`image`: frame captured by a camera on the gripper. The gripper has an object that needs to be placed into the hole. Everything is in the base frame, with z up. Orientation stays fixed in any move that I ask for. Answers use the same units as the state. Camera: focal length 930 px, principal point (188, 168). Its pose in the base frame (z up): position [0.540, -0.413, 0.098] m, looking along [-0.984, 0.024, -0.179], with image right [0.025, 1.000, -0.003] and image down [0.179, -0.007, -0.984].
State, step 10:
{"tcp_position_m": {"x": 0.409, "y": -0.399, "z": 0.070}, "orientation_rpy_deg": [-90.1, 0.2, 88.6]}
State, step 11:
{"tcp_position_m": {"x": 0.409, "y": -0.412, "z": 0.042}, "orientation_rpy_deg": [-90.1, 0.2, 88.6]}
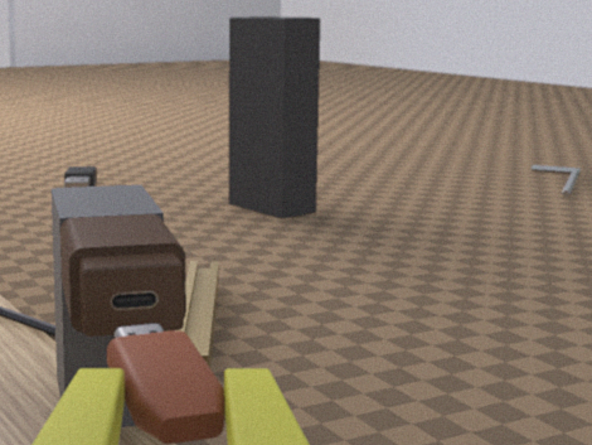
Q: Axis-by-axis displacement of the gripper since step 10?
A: {"x": 0.000, "y": -0.013, "z": -0.028}

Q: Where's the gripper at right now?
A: {"x": 0.409, "y": -0.412, "z": 0.042}

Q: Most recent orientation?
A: [-90.1, 0.2, 88.6]

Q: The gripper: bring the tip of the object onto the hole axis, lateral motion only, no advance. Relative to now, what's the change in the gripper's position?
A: {"x": 0.000, "y": 0.002, "z": 0.000}

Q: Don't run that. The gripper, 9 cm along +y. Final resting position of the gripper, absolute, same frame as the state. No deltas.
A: {"x": 0.409, "y": -0.322, "z": 0.042}
